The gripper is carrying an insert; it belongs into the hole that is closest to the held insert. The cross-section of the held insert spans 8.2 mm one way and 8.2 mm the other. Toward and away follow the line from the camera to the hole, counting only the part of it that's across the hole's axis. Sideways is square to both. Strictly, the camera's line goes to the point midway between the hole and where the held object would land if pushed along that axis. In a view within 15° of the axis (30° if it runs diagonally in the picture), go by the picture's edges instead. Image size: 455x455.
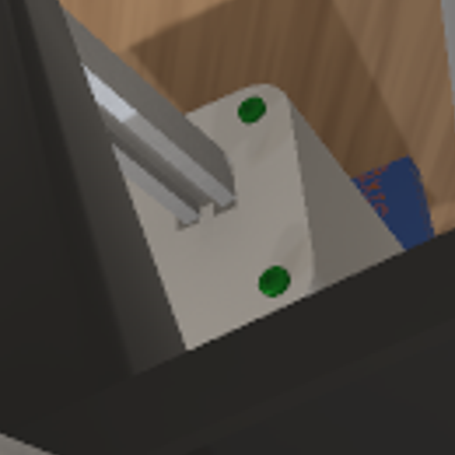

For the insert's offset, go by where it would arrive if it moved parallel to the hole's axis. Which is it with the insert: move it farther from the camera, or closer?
Move it farther from the camera, 1.4 mm.
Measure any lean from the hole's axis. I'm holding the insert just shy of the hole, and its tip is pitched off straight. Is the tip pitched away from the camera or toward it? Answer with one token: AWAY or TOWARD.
AWAY
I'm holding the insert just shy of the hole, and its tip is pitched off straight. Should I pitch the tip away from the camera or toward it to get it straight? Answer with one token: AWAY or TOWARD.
TOWARD
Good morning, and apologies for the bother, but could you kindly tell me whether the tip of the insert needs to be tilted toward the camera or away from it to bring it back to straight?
Toward
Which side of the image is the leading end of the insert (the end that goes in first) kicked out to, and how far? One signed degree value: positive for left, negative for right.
-6°
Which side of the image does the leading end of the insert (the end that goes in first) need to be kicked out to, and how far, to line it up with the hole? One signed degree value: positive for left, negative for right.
6°
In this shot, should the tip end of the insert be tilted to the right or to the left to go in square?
It should be tilted to the left.
